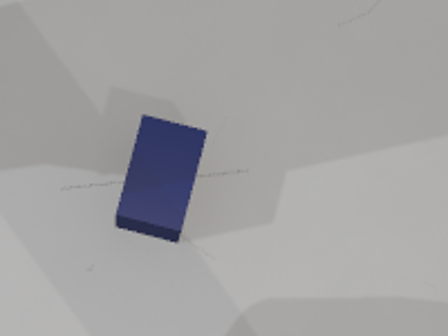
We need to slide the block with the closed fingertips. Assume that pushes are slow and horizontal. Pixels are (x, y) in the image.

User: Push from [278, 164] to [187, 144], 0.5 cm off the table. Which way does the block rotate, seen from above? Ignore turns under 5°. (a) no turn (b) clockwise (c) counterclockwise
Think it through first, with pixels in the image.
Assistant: In the image, it goes mostly left.
The center of mass is at [160, 179].
The push's line passes above the center of mass.
Pushing left, above the center of mass, turns it counterclockwise.
Answer: c
